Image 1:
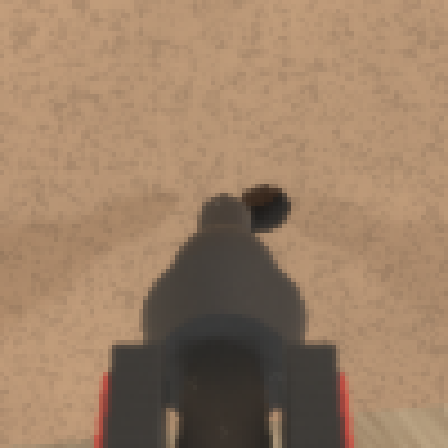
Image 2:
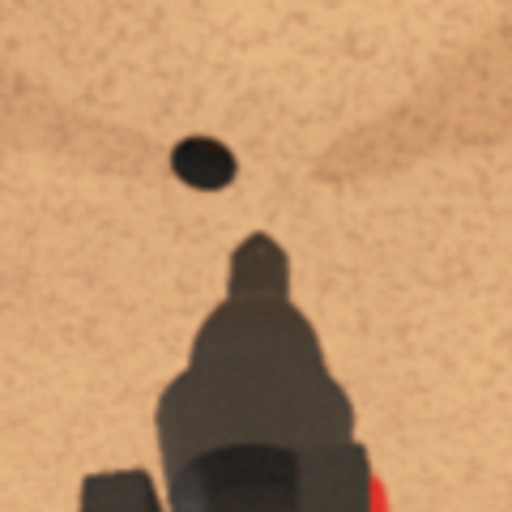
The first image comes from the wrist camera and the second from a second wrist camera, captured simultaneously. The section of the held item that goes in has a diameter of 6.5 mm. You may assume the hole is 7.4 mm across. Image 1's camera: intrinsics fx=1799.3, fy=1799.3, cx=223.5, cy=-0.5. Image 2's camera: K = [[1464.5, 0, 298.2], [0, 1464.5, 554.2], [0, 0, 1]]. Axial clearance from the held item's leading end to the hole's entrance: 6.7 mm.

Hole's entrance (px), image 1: x=263, y=209
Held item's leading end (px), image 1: x=224, y=202
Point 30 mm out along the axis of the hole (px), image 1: x=300, y=338
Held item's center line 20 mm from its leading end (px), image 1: x=224, y=289
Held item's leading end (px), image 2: x=259, y=241
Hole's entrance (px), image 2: x=203, y=163
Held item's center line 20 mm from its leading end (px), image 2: x=256, y=374
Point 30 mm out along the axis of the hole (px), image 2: x=151, y=363
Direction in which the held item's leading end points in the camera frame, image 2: [0.00, -0.78, 0.63]
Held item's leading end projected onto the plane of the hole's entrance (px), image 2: x=268, y=200
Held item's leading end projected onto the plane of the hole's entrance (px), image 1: x=217, y=176
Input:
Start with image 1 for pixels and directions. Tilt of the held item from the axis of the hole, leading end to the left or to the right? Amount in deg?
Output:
7.1 degrees right
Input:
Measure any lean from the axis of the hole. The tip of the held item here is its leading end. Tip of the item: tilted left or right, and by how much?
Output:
Right by 7.1°
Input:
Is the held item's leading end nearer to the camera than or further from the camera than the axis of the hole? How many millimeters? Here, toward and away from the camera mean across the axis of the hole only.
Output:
7 mm nearer
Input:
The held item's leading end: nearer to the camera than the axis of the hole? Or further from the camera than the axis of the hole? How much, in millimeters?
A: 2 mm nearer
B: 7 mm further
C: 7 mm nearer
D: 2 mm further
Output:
C
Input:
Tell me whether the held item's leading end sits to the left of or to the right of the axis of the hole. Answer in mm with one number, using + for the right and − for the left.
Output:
-5
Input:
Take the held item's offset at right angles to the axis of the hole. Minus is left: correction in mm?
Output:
5 mm
